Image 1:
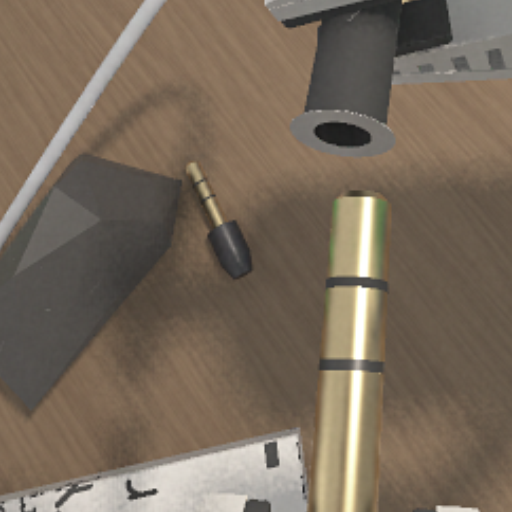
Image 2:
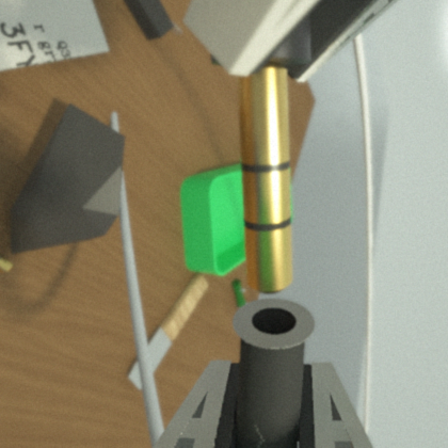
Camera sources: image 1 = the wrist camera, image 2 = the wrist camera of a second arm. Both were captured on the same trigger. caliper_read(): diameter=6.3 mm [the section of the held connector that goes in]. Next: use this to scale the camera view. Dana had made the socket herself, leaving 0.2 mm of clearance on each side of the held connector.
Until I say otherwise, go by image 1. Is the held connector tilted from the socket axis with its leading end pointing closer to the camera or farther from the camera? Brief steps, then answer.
If it were straight, the held connector would be seen about 70° from end-on
It's seen about 74° from end-on
Its tail end leans 74 - 70 = 4° farther from the camera, so its leading end points closer to the camera
Answer: Closer
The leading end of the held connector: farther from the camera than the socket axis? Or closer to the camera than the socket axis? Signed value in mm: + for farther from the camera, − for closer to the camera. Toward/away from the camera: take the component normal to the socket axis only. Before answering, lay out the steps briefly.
Image 1: leading end at x=362, y=196, socket at x=342, y=134
Image 2: leading end at x=270, y=285, socket at x=274, y=320
Let g be the gap along the axis, d the offset away from image 1's camera, and s the offset to the right in image 1
s ≈ 3.2 mm
In image 1 it looks 6.2 mm out along the axis: 0.91 g + 0.41 d - 0.01 s = 6.2
In image 2 it looks -0.8 mm across the axis (right is positive): -0.9 d - 0.43 s = -0.8
Solving: g = 7.1 mm, d = -0.6 mm
Answer: -0.6
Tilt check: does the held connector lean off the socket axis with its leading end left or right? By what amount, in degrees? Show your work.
Leading end at x=362, y=196
20 mm back along its center line: x=349, y=400
If it were straight, that would be at x=335, y=398
The difference has a component of 15.0 px right
At about 10.58 px/mm, that's 15.0 / 10.58 = 1.4 mm
Its tail end leans asin(1.4 / 20) = 4° that way, so its leading end points left
Answer: 4° left
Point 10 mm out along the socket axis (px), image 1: x=329, y=219
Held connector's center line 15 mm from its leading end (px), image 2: x=265, y=178
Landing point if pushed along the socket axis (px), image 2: x=267, y=333
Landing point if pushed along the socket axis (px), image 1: x=370, y=136
